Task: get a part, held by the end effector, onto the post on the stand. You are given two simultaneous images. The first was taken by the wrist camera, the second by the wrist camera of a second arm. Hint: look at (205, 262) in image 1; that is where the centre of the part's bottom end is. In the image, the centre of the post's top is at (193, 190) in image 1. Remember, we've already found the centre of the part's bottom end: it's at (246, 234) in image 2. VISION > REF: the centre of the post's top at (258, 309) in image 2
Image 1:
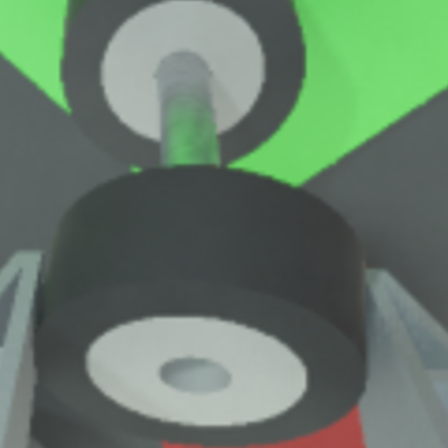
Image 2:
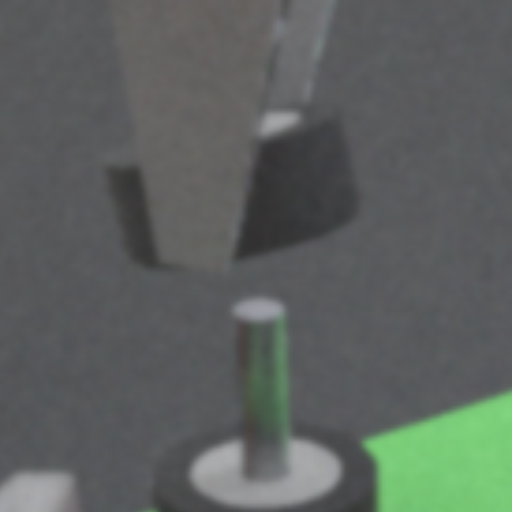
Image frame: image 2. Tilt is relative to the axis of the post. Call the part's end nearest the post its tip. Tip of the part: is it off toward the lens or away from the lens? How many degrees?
Toward the lens, 10°
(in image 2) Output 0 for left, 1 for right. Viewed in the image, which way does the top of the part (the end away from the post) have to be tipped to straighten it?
1
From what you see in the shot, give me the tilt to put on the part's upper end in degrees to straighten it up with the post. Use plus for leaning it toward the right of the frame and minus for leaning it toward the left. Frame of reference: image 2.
11°
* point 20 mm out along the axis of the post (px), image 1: (205, 326)
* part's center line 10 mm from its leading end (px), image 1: (197, 350)
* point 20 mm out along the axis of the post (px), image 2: (250, 157)
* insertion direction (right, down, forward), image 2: [-0.03, 0.86, 0.51]
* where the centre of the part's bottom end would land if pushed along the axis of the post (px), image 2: (250, 311)
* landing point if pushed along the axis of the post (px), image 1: (199, 197)
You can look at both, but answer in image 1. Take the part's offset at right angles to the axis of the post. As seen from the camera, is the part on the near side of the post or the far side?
far
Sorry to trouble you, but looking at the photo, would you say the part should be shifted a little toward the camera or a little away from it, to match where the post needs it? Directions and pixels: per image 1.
toward
